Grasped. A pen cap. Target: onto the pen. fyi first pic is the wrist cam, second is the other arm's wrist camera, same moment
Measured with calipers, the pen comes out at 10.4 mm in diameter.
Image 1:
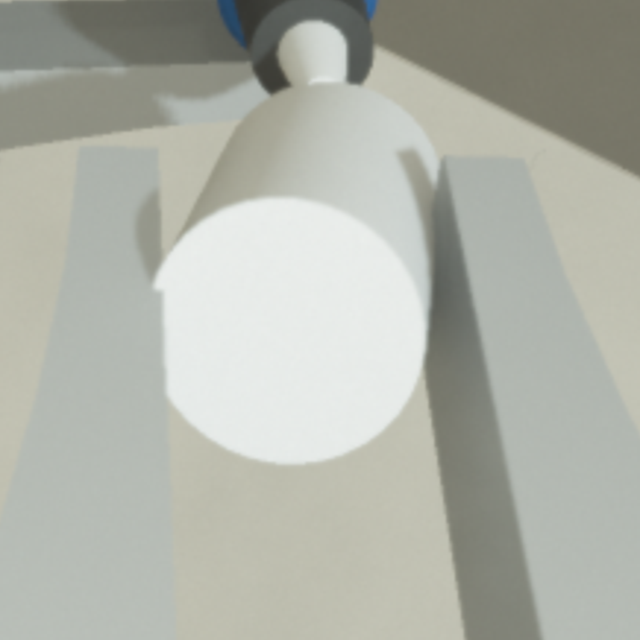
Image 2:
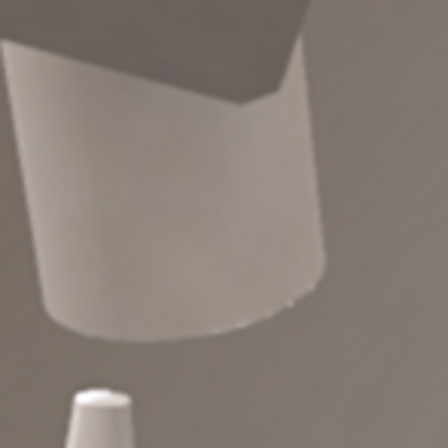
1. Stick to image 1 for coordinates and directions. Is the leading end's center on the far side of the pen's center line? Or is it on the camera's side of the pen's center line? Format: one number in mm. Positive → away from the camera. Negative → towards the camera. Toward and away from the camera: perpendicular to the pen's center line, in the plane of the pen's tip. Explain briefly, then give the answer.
Image 1: leading end at (329, 190), pen at (322, 96)
Image 2: leading end at (184, 285), pen at (103, 399)
Let g be the gap along the axis, d the offset away from image 1's camera, and s the offset to the right in image 1
s ≈ -1.0 mm
In image 1 it looks 6.5 mm out along the axis: 0.4 g + 0.92 d + 0.01 s = 6.5
In image 2 it looks 6.7 mm out along the axis: 0.97 g + 0.06 d + 0.25 s = 6.7
Solving: g = 6.9 mm, d = 4.1 mm
Answer: 4.1
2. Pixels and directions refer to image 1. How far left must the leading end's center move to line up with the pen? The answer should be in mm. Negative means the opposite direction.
-1.0
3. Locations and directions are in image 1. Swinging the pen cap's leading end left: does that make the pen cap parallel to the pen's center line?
Yes
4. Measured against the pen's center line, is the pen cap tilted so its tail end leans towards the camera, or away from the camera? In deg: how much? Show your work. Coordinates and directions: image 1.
Leading end at (329, 190)
30 mm back along its center line: (290, 313)
If it were straight, that would be at (377, 403)
The difference has a component of 98.0 px towards the camera
At about 14.86 px/mm, that's 98.0 / 14.86 = 6.6 mm
Its tail end leans asin(6.6 / 30) = 13° that way, so its leading end points away from the camera
Answer: Towards, 13°
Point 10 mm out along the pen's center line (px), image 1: (336, 153)
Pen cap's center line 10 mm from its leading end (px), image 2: (161, 118)
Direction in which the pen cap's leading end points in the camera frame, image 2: [0.19, 0.86, 0.48]
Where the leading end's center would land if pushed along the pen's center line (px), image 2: (176, 402)
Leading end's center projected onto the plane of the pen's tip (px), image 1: (320, 150)
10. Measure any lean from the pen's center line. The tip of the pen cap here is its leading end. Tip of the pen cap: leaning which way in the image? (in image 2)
Right
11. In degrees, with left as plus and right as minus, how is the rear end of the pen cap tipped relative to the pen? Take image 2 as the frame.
+11°
